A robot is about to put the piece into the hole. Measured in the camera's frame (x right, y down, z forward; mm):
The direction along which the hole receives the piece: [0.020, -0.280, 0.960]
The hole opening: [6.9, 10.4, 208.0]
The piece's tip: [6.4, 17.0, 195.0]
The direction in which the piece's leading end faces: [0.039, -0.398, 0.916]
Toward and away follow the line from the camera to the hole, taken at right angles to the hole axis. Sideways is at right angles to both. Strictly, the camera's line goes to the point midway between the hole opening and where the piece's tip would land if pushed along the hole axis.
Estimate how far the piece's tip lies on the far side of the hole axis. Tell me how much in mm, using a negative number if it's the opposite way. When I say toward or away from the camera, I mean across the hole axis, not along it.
2.8
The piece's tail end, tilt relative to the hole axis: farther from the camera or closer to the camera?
farther
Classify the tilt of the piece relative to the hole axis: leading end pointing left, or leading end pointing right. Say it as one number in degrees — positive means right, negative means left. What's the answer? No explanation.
1
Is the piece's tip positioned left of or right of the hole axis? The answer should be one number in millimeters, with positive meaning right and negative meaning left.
-0.3
